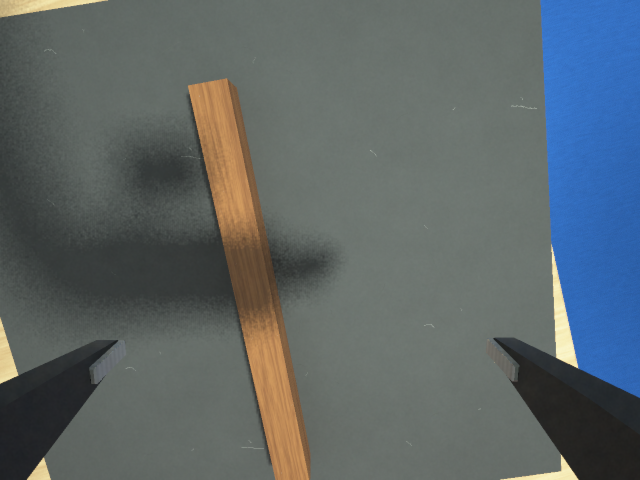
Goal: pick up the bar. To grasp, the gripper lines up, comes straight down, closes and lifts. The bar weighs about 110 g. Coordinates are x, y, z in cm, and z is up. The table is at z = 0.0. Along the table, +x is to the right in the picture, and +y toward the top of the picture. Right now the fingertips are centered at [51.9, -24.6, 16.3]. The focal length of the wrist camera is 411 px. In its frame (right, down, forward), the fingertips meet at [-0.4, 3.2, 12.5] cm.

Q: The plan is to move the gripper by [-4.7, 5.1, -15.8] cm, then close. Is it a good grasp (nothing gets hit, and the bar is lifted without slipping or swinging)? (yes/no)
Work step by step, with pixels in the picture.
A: Open fingertips: [155, 167] and [322, 167]
Their height above the table: 0.4 cm
Way in: clear.
The fingers overlap it by 2.6 cm from their tips.
Width at the pads: 2.3 cm
Once gripped, the pads press on it about 10° from head-on.
Weight: about 110 g
Center of mass: [258, 296], 8.6 cm horizontally from the middle of where it's gripped
The pads can hold that.
Answer: yes
